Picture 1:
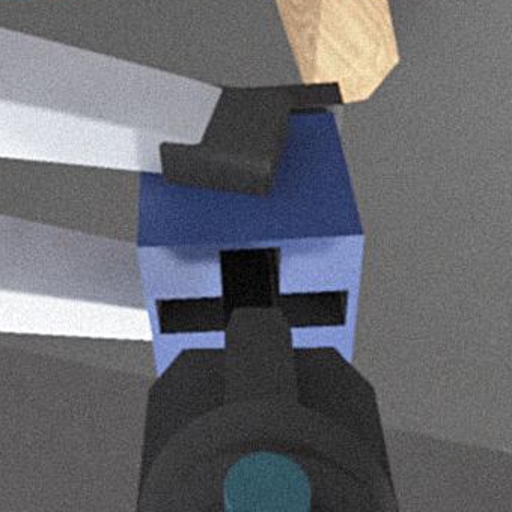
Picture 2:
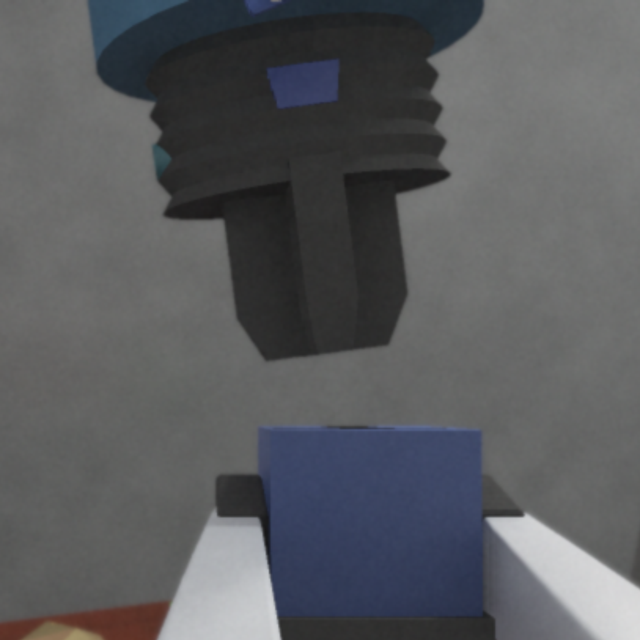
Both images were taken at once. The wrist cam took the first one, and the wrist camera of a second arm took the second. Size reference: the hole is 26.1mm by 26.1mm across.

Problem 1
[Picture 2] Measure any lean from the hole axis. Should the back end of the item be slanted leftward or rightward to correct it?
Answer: It should be slanted rightward.
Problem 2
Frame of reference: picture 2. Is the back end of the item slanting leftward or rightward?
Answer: It slants leftward.
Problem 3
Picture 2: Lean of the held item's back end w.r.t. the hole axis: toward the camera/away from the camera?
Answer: toward
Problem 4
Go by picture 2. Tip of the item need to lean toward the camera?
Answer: Yes
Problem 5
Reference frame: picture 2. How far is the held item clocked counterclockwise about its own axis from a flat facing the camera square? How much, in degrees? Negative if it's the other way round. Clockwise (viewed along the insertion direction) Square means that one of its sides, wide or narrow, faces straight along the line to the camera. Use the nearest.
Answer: 8
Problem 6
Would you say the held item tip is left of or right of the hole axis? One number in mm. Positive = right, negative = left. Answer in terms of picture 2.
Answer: -4.7
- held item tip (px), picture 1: (258, 362)
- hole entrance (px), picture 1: (251, 312)
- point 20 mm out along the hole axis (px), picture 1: (263, 447)
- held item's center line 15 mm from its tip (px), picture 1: (263, 468)
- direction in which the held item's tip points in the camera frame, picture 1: [0.07, -0.55, 0.83]
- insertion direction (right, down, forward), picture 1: [0.02, -0.66, 0.76]
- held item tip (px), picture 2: (326, 353)
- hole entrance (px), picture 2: (357, 427)
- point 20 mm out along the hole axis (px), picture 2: (357, 296)
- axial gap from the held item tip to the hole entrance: 11.3 mm
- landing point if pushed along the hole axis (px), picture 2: (326, 427)
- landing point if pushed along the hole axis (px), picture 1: (251, 290)
